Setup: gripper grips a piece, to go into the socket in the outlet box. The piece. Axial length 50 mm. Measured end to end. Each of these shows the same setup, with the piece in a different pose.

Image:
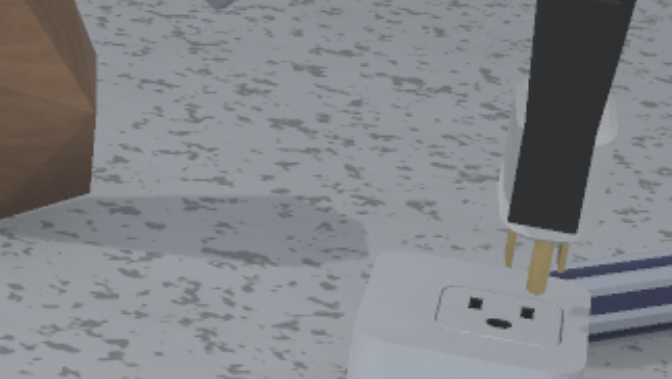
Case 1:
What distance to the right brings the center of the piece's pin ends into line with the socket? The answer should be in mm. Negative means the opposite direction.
-6.5

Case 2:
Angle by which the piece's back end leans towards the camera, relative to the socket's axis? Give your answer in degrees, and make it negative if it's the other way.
16
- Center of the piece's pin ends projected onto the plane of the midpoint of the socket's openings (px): (527, 318)

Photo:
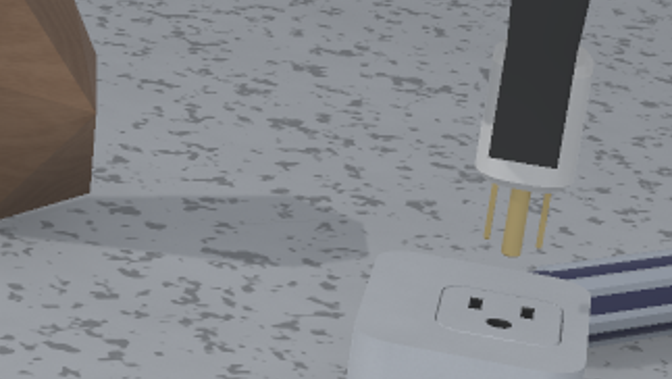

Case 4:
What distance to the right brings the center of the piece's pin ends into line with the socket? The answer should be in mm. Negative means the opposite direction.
0.0

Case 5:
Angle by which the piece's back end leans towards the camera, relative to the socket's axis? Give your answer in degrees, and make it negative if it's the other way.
0
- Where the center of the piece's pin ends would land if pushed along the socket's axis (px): (500, 315)

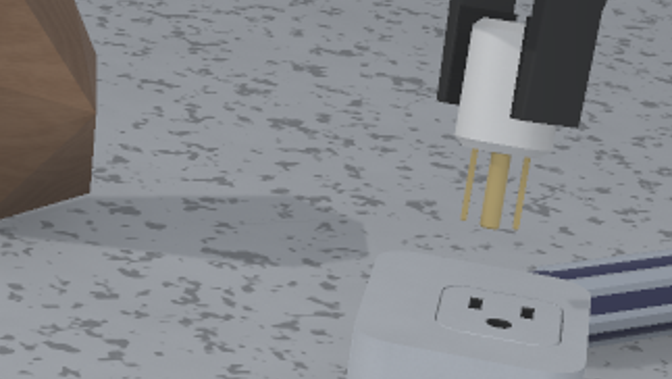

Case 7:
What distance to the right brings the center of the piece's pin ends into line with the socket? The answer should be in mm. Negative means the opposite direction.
6.1

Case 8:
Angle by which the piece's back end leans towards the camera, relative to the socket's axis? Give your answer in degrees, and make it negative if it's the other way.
-13
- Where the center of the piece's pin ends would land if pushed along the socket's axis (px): (475, 309)

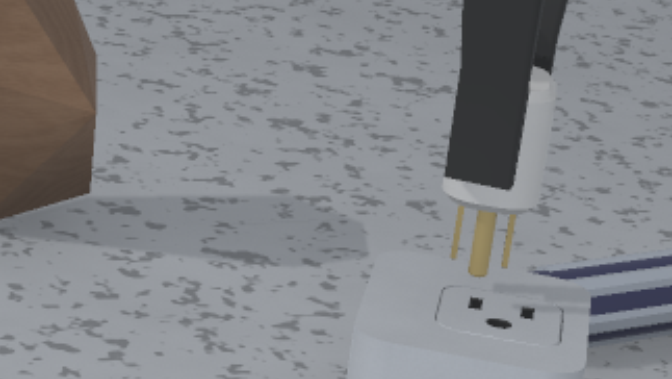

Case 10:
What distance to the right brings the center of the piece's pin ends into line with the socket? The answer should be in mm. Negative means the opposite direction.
7.2

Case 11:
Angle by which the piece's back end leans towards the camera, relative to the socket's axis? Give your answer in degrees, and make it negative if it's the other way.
0
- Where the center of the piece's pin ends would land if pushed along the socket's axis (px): (473, 296)

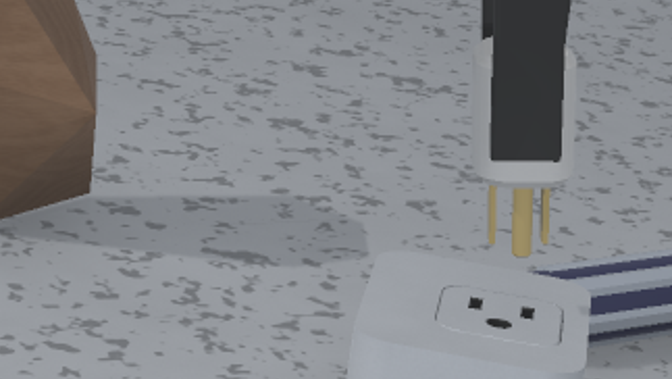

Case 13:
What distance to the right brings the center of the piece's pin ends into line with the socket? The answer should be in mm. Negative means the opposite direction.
-1.8

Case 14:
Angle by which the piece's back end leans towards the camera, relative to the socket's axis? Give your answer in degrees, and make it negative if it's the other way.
-1
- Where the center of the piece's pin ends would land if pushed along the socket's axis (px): (507, 316)

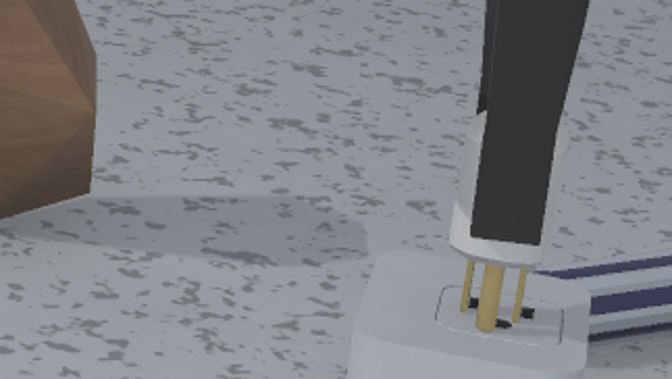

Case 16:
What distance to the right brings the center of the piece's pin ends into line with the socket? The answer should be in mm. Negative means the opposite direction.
2.8

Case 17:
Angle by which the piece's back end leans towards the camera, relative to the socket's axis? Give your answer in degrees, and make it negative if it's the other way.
0
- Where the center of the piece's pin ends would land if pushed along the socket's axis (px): (487, 321)

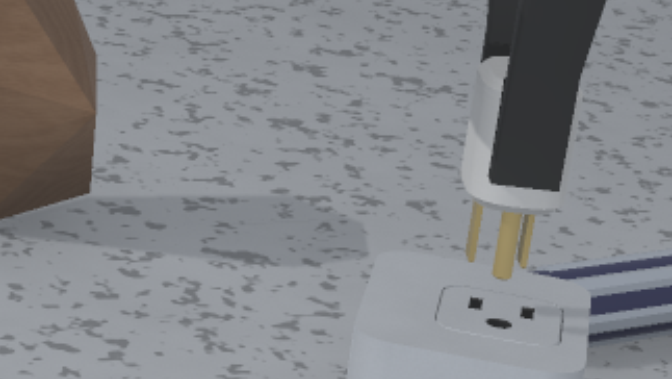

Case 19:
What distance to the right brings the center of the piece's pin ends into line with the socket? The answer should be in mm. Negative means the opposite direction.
2.3

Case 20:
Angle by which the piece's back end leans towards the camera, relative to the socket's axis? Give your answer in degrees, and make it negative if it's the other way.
0
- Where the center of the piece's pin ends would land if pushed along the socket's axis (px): (489, 317)

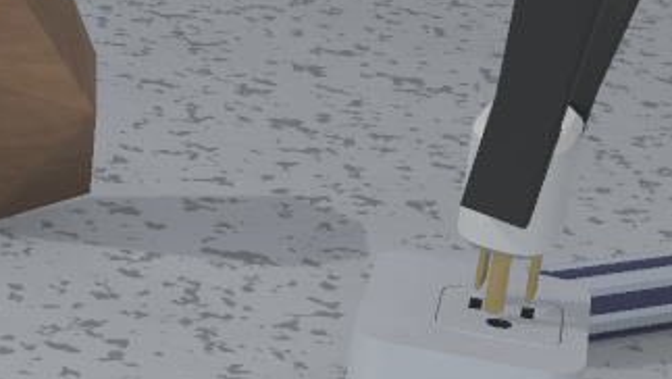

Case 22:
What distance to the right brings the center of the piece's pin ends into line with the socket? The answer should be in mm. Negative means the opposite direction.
0.8

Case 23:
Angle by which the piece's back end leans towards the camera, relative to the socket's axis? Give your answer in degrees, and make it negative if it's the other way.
9
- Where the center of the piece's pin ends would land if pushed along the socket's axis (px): (497, 310)
